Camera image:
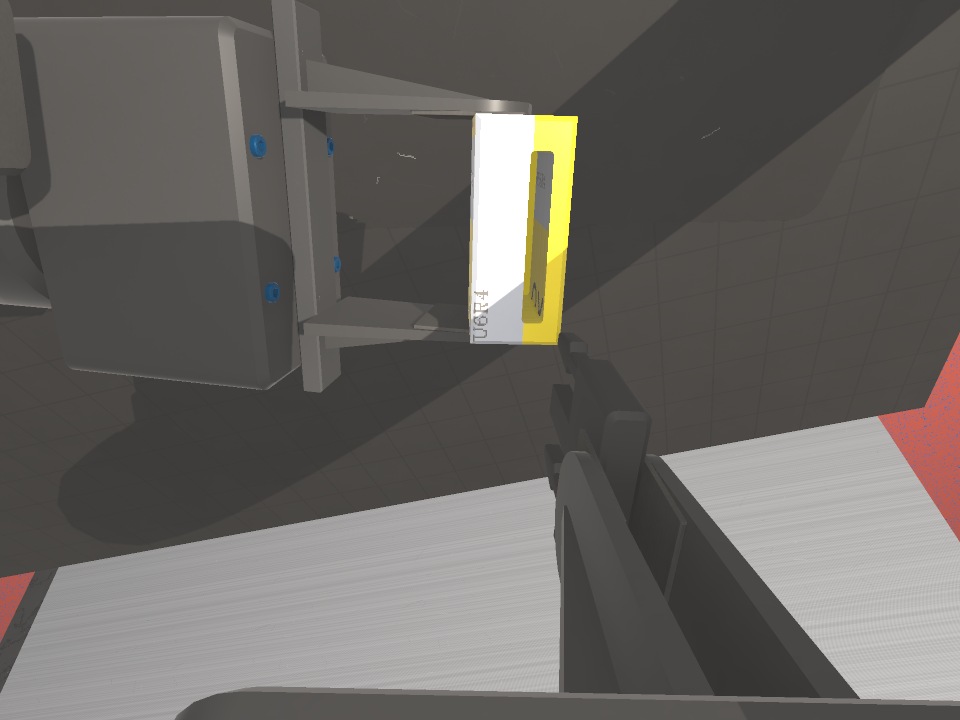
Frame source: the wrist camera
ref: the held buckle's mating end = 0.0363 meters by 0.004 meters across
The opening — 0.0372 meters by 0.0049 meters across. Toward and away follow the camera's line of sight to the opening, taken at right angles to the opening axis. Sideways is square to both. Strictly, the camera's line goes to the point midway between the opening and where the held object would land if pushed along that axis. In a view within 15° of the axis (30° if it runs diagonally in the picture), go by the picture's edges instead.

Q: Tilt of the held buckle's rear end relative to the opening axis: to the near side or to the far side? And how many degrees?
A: 0.0°

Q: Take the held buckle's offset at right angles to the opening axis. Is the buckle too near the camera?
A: No

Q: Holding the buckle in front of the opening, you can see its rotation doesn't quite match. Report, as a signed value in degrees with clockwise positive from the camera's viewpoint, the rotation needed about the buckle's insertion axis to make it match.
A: -2.5 degrees

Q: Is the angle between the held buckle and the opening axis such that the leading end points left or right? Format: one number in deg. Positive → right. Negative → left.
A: 0.1
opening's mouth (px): (537, 241)
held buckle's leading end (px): (559, 397)
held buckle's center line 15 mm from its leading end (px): (570, 425)
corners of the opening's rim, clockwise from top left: (530, 150), (554, 151), (542, 323), (521, 323)
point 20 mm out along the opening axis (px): (551, 258)
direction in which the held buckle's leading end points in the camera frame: [-0.03, -0.35, 0.94]
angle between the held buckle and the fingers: 0.2°

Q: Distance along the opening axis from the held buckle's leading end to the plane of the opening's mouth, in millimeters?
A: Hard to tell when looking along the axis: roughly 0 to 10 mm. A look from the side would settle it.
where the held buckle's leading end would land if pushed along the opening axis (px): (559, 397)
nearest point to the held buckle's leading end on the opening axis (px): (537, 241)
